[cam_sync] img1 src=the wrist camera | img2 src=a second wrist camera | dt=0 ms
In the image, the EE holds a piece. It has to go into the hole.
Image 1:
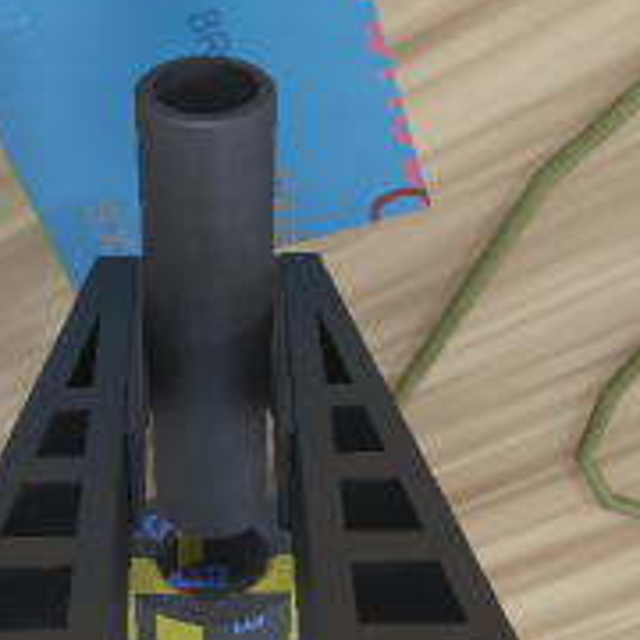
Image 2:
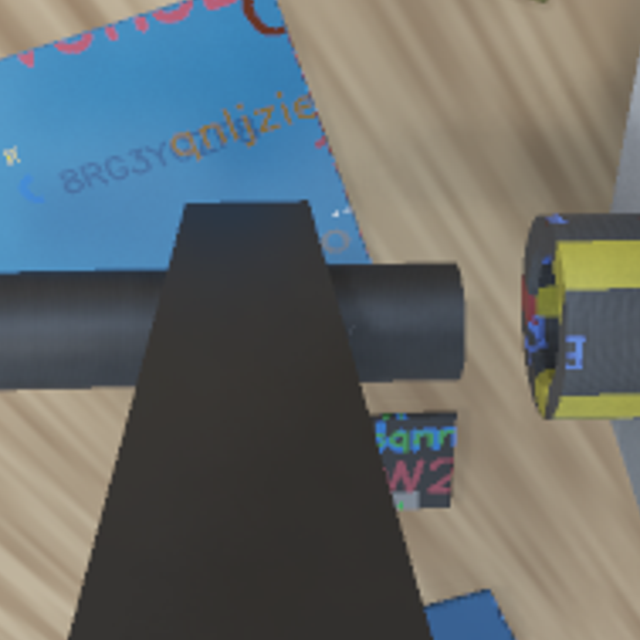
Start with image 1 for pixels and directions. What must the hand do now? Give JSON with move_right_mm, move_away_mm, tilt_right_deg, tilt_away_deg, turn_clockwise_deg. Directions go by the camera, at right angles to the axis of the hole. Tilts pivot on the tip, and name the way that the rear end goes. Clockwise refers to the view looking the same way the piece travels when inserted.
{"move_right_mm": 0.1, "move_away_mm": 0.4, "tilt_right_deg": 0, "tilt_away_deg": 1, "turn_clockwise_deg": 0}
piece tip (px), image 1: (210, 495)
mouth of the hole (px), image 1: (212, 548)
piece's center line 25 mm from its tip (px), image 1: (209, 353)
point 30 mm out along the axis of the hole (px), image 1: (209, 386)
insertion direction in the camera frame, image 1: [0.01, 0.80, 0.60]
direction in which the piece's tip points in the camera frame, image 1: [0.00, 0.80, 0.60]
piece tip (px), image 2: (456, 321)
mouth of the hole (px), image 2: (542, 316)
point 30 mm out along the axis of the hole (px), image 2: (306, 321)
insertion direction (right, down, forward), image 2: [1.00, -0.02, 0.00]
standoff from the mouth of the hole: 11 mm
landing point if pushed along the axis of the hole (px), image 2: (542, 319)
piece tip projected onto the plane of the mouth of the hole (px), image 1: (211, 551)
